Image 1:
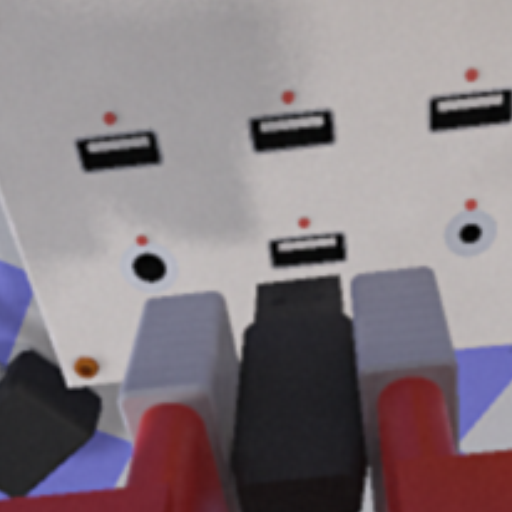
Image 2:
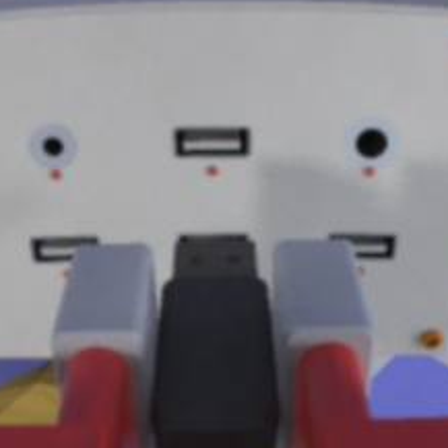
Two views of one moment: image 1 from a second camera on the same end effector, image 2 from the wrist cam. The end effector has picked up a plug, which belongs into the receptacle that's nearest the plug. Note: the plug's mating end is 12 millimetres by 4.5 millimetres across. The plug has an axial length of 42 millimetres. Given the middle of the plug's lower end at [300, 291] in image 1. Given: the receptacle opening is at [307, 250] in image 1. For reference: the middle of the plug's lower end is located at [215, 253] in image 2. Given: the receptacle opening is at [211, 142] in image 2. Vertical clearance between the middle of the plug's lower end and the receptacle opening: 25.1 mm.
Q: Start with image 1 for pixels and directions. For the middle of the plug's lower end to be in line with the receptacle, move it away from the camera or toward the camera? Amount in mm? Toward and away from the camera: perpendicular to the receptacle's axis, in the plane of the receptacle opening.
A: Away, 7.2 mm
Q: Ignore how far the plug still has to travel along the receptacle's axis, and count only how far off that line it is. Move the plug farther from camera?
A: Yes
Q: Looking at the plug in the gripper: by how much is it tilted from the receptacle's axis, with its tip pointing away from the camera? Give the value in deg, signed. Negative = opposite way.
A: 0
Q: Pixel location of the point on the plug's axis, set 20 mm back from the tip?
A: [300, 375]
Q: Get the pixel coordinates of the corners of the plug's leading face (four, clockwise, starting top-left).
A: [255, 282], [340, 272], [343, 300], [261, 309]
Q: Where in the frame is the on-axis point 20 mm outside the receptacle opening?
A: [308, 314]
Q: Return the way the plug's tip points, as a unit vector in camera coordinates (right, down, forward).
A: [0.00, -0.62, 0.78]
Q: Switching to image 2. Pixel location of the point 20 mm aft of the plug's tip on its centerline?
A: [215, 332]
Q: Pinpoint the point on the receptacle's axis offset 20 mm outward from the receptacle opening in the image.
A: [211, 194]
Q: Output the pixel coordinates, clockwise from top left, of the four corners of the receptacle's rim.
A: [174, 129], [249, 128], [248, 155], [175, 156]
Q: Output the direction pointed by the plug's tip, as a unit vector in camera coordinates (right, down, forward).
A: [0.00, -0.62, 0.78]
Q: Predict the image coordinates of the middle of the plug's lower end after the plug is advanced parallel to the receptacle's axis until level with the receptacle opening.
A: [215, 180]
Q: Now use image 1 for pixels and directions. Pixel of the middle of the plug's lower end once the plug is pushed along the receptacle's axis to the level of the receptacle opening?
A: [300, 212]
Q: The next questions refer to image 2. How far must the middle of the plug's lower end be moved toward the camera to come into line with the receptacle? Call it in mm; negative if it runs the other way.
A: +7.2
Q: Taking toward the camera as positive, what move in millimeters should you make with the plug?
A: 7.2 mm
